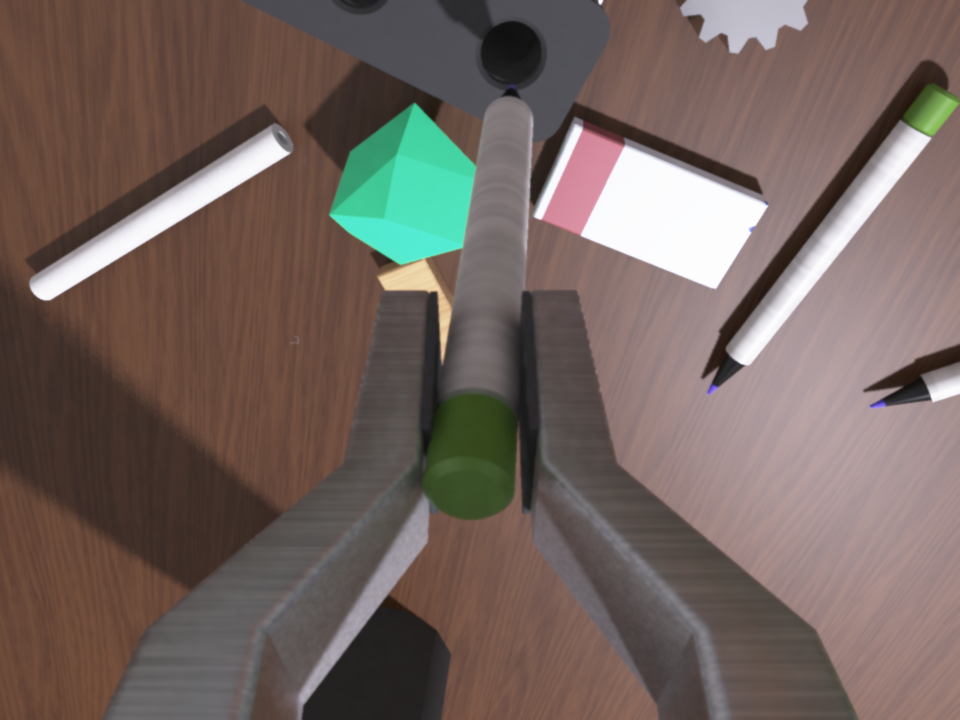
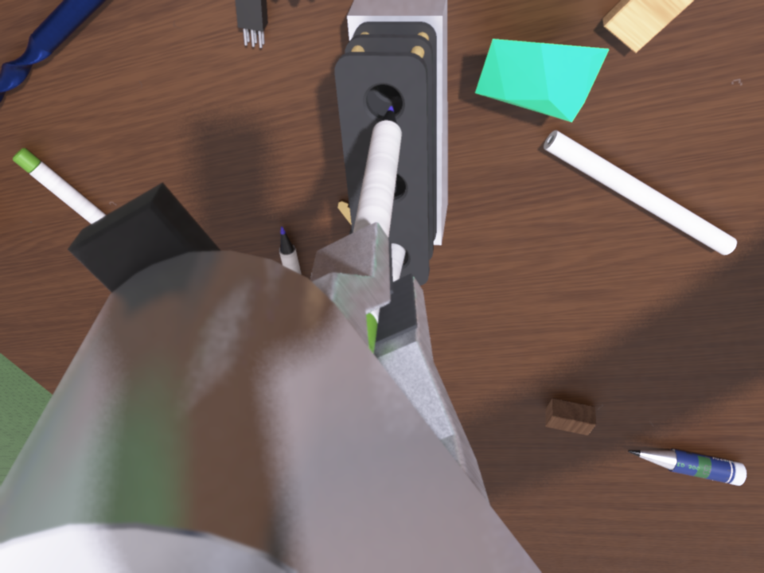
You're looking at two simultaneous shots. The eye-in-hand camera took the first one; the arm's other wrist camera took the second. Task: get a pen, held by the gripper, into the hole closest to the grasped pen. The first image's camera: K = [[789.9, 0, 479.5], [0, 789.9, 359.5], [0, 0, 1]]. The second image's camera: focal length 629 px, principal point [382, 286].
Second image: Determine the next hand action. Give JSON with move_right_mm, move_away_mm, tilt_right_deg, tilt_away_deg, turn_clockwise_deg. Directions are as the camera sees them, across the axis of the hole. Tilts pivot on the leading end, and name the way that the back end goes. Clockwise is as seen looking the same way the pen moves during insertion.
{"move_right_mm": -3.1, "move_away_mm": 3.6, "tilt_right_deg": -5, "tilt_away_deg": 0, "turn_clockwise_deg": 0}
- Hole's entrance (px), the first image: [511, 55]
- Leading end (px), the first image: [512, 86]
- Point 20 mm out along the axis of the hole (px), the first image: [514, 81]
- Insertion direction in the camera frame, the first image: [0.00, -0.59, 0.81]
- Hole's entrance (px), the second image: [383, 103]
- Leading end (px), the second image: [391, 107]
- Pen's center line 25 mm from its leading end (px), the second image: [385, 143]
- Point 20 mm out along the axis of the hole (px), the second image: [374, 128]
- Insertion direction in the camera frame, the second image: [0.17, -0.66, 0.73]
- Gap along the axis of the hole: 7.8 mm
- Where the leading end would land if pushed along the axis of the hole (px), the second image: [394, 98]
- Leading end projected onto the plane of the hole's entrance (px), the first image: [511, 76]
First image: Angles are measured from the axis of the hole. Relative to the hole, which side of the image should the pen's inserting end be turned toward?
Left
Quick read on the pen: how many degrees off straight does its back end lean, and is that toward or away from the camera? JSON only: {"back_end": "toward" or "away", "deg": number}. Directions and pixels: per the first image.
{"back_end": "away", "deg": 2.8}
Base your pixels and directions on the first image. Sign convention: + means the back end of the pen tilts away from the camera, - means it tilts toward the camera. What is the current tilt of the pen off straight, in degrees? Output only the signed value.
+2.8
